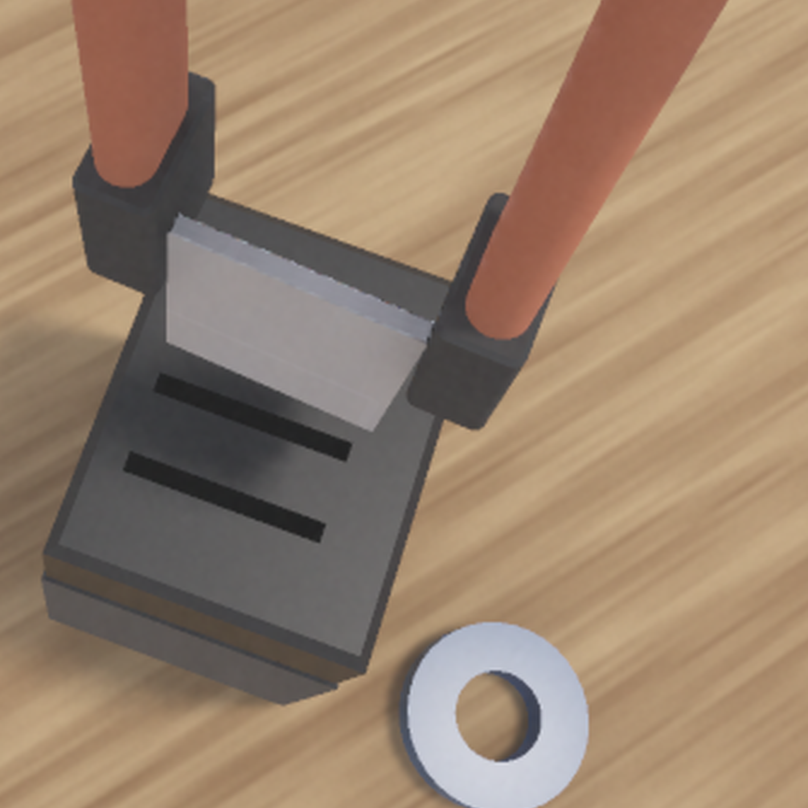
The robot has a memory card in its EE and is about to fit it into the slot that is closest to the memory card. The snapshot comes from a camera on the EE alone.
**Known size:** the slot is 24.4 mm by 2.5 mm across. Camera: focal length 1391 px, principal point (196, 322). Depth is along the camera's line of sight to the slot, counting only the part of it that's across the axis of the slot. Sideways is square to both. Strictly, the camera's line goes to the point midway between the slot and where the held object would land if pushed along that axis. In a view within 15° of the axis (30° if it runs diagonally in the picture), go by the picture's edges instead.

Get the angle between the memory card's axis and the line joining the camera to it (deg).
16
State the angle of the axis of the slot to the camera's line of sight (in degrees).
15
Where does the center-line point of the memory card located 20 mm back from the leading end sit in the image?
(288, 320)
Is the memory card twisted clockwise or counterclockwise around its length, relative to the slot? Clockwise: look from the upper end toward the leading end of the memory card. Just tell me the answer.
clockwise
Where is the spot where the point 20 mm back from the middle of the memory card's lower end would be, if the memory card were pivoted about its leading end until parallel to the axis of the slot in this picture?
(300, 321)
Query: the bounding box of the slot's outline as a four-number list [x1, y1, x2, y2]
[152, 372, 352, 462]
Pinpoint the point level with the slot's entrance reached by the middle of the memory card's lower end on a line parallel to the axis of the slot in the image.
(252, 416)
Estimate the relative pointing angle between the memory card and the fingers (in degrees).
4
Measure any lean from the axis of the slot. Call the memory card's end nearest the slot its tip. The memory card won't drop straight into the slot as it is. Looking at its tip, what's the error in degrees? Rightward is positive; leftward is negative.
+3°
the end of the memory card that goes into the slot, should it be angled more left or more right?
left
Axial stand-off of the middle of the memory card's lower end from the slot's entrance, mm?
17 mm
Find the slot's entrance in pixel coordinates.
(252, 417)
